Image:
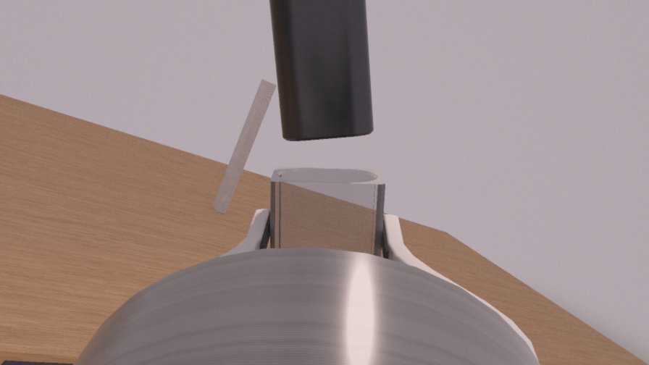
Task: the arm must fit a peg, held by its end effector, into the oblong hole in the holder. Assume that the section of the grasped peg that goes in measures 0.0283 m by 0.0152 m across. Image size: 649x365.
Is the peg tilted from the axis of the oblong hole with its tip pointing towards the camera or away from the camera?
towards
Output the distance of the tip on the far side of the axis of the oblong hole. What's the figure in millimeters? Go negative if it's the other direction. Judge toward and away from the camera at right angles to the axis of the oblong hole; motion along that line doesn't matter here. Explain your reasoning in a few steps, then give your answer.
Tip at (328, 136), oblong hole at (327, 174)
Gap along the axis ≈ 10.5 mm
Pushed straight in, it lands at (327, 169)
Its miss has a component of 5.6 px away from the camera
Scale that way ≈ 0.73 px/mm
Offset = 5.6 / 0.73 = 7.7 mm
=> +7.7
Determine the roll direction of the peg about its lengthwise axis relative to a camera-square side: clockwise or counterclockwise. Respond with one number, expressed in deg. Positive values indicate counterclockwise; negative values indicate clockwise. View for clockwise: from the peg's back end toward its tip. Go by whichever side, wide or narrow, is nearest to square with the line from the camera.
+1
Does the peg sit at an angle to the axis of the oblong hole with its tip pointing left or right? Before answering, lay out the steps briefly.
Tip at (328, 136)
30 mm back along its center line: (320, 36)
If it were straight, that would be at (331, 35)
The difference has a component of 11.1 px left
At about 3.37 px/mm, that's 11.1 / 3.37 = 3.3 mm
Its back end leans asin(3.3 / 30) = 6° that way, so its tip points right
=> right
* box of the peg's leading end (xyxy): [286, 131, 370, 141]
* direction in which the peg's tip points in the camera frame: [0.08, 0.98, 0.20]
